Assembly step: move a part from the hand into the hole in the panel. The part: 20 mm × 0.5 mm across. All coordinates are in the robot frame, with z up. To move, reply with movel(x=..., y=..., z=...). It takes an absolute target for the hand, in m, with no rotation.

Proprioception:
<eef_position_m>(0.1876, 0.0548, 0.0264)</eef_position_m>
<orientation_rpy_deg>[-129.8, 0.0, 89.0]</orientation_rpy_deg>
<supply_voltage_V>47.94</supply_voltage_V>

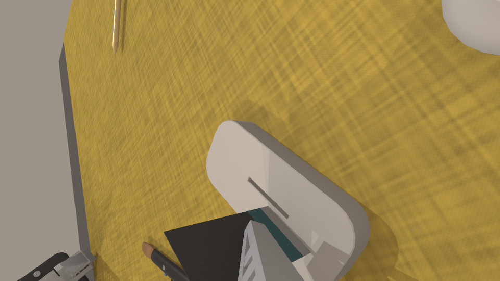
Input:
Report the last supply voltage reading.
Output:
47.94 V

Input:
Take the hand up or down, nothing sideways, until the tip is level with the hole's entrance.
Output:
movel(x=0.1876, y=0.0548, z=0.0262)
